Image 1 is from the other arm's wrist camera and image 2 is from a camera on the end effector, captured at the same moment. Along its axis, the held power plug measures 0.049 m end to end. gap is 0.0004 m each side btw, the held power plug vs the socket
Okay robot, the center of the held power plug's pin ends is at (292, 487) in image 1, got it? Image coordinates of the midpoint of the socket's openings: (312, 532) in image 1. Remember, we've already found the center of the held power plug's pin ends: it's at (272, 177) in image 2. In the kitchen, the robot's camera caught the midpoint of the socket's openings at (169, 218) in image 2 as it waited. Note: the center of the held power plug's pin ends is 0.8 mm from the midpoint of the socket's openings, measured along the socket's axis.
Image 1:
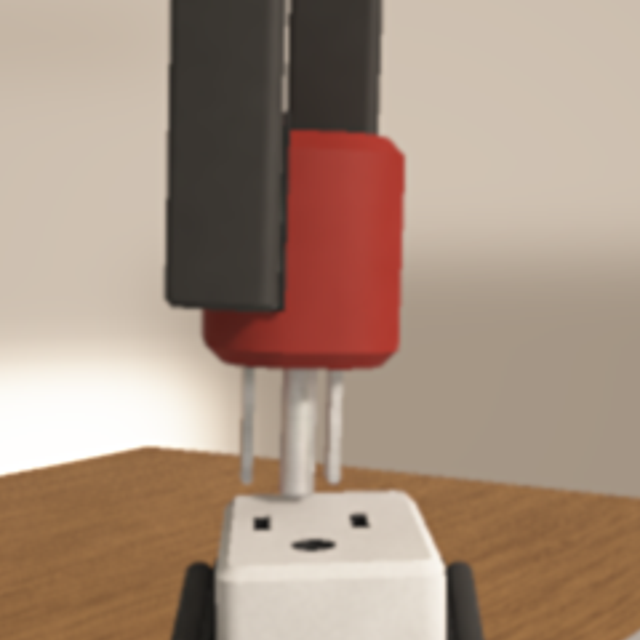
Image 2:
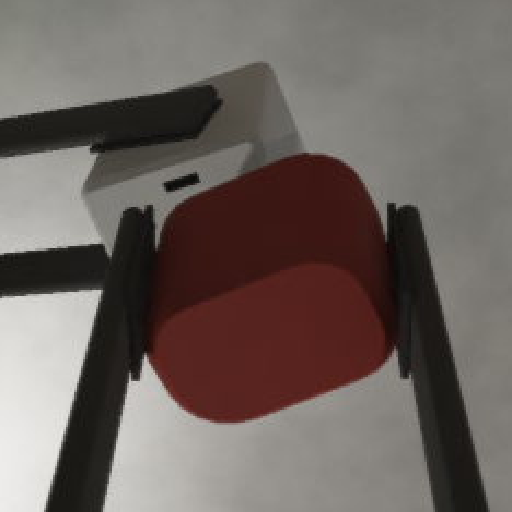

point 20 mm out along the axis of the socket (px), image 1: (309, 376)
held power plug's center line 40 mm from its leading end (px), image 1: (300, 207)
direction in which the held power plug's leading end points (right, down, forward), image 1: [-0.03, 1.00, 0.08]
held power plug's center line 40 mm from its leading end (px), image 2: (270, 306)
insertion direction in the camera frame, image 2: [0.05, -0.31, 0.95]
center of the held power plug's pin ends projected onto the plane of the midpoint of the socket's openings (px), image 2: (272, 175)
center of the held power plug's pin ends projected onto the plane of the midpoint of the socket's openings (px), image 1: (292, 492)

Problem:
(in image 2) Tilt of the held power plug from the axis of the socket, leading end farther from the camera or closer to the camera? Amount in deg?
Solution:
closer, 1°

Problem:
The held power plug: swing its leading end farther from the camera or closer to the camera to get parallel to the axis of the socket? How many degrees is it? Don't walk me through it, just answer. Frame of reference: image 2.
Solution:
farther, 1°

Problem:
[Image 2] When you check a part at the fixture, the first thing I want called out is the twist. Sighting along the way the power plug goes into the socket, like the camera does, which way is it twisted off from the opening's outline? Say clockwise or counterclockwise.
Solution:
counterclockwise

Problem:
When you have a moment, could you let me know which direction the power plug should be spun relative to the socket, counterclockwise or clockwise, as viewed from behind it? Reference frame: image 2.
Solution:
Clockwise

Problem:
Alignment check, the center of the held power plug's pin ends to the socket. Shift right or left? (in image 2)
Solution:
left

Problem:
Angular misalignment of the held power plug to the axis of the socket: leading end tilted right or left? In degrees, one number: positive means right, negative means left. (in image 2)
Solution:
-3

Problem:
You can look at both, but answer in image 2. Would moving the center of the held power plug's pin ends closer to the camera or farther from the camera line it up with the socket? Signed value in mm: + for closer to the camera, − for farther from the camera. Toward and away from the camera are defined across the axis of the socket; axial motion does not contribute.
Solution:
-13.7
